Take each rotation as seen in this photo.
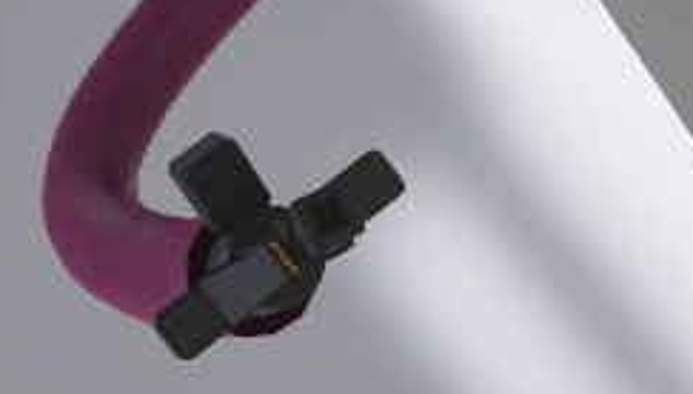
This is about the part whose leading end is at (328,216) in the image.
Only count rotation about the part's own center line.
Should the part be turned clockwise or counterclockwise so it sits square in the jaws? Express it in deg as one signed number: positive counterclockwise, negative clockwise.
13.0
